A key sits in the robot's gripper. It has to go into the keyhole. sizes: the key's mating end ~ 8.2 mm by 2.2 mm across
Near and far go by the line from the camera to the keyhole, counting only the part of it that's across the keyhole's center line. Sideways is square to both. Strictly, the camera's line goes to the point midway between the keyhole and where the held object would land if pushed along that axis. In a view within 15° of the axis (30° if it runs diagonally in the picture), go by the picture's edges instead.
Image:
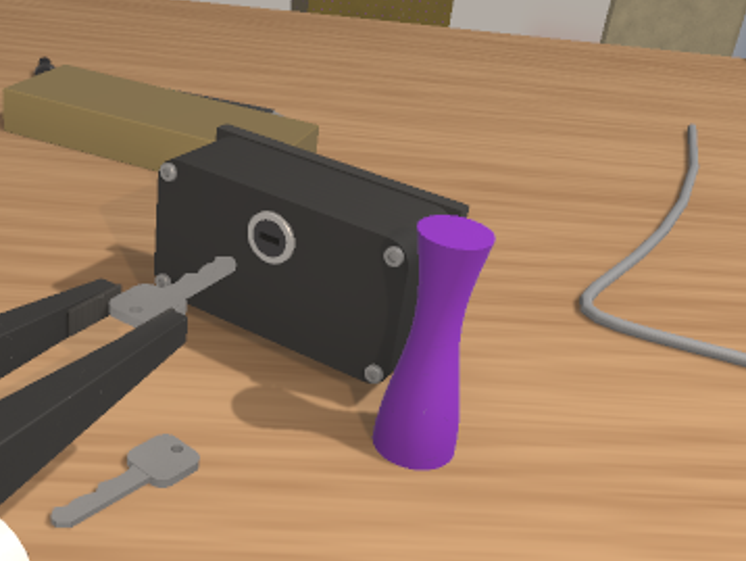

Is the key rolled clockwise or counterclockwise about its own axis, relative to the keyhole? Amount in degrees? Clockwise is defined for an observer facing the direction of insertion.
Can't tell exactly from this view: somewhere between 20° clockwise and 8° counterclockwise. A closer look or another angle would help.
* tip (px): [231, 260]
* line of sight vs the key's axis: 43°
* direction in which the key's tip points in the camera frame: [0.52, -0.35, 0.78]
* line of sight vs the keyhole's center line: 40°
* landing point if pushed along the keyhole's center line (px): [273, 236]
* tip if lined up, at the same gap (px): [226, 262]
